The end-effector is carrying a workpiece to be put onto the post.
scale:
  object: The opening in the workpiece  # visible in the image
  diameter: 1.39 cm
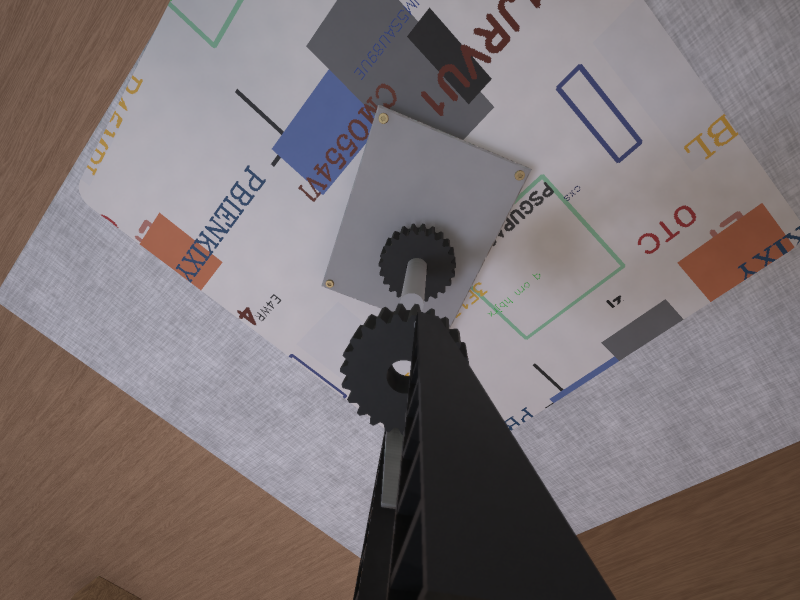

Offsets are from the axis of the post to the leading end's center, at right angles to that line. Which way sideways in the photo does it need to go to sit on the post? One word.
left

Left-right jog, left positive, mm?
1.7 mm

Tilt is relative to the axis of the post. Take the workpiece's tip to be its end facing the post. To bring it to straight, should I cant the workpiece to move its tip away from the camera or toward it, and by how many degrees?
Tip toward the camera, 12°

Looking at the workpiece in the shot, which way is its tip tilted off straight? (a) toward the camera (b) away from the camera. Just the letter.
b

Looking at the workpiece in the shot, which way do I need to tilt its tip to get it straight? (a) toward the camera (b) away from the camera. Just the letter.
a
